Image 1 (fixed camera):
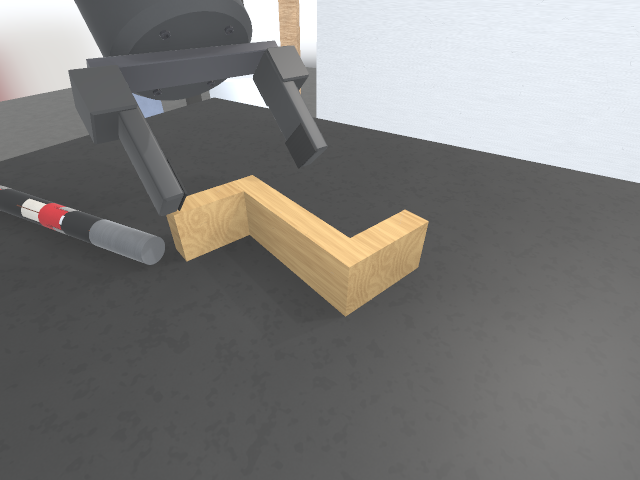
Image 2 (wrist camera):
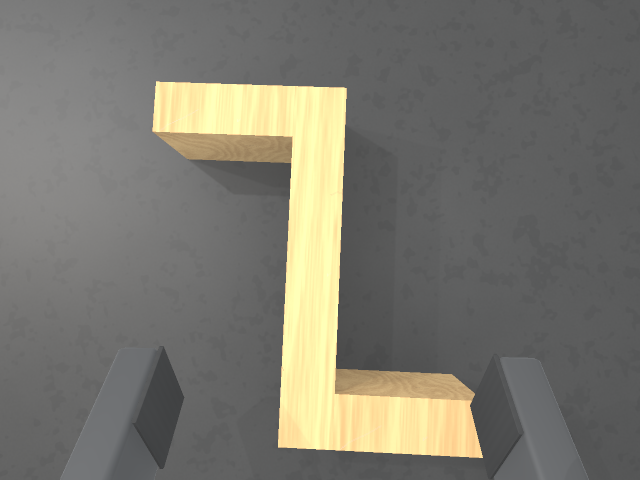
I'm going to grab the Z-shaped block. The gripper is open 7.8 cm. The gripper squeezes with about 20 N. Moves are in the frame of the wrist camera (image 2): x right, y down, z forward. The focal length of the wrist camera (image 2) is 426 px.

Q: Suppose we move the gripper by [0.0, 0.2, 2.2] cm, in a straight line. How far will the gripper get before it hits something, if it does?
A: About 0.1 cm

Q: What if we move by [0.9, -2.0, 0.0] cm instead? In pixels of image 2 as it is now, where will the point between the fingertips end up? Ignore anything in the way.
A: [360, 300]

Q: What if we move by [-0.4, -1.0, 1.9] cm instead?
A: [312, 323]

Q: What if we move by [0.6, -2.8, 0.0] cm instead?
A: [350, 267]

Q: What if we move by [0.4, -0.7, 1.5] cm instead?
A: [340, 337]
